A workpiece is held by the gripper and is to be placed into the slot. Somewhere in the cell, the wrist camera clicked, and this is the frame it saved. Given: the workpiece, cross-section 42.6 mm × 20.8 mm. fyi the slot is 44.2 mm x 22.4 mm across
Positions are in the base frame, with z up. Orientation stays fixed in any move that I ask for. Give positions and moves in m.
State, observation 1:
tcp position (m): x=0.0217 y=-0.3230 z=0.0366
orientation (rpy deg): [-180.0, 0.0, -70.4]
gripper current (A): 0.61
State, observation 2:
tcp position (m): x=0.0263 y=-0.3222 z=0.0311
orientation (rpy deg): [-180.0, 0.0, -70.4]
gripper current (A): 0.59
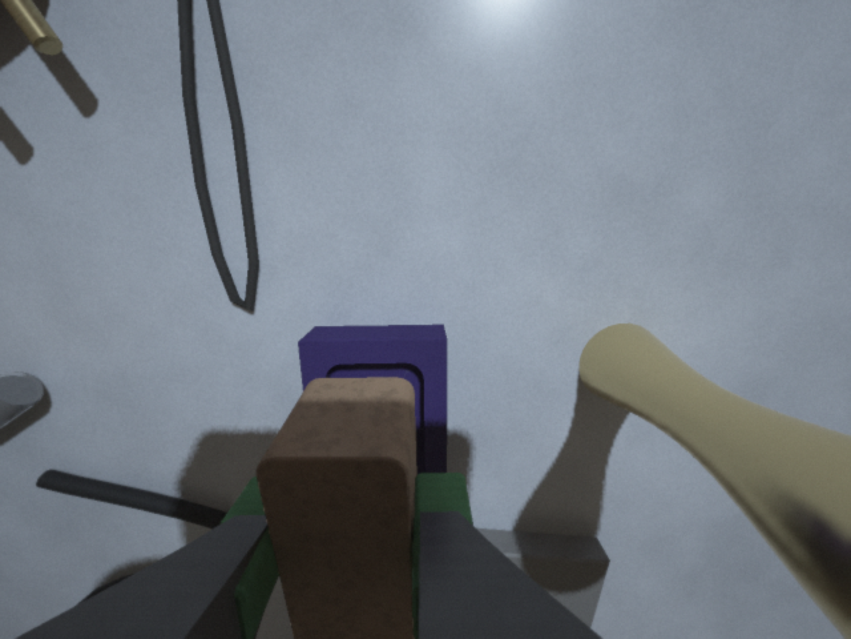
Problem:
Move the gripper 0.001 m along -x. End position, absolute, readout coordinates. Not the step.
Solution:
x=0.0253 y=-0.3222 z=0.0311
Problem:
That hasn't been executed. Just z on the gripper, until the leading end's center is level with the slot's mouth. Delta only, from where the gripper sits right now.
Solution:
x=0.0000 y=0.0000 z=-0.0102
